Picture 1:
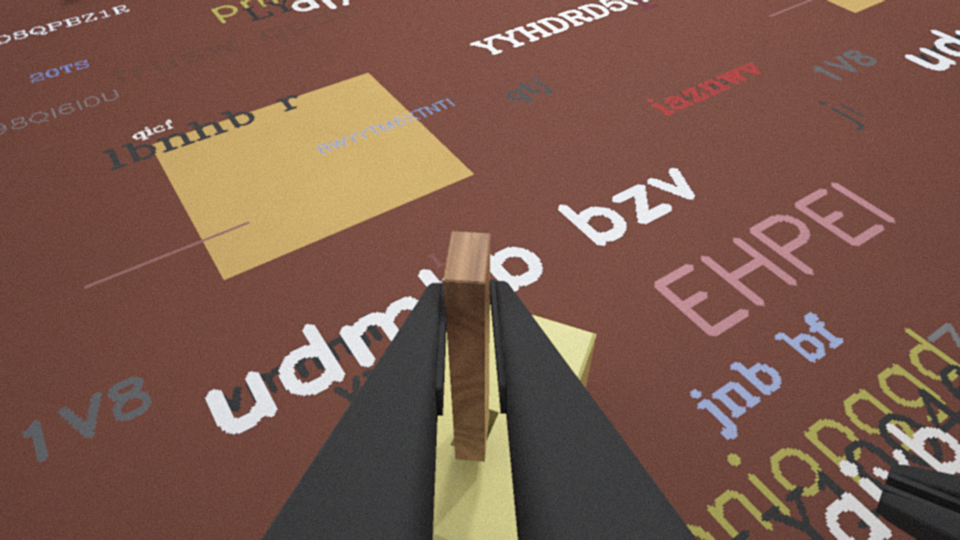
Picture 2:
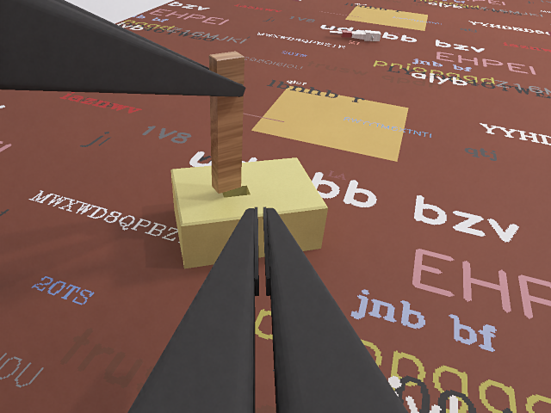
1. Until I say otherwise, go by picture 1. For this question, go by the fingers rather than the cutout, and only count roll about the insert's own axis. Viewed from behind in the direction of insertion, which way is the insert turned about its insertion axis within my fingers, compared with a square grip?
Clockwise
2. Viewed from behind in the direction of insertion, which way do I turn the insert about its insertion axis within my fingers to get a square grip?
Anticlockwise
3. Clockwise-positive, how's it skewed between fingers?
+6.9°
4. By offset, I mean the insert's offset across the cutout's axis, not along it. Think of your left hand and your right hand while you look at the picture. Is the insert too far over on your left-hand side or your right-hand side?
It's too far over on the left-hand side.
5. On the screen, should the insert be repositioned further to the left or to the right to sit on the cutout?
It should be repositioned further to the right.
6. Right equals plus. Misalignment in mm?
-0.6 mm
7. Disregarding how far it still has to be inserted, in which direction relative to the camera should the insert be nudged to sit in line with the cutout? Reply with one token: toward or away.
away
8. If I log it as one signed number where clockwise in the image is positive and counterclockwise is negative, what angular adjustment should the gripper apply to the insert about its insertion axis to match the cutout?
16.9°
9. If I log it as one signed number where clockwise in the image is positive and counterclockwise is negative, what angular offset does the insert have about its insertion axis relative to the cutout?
-16.9°
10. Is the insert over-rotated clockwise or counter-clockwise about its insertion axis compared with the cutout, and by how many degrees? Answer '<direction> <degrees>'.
counter-clockwise 16.9
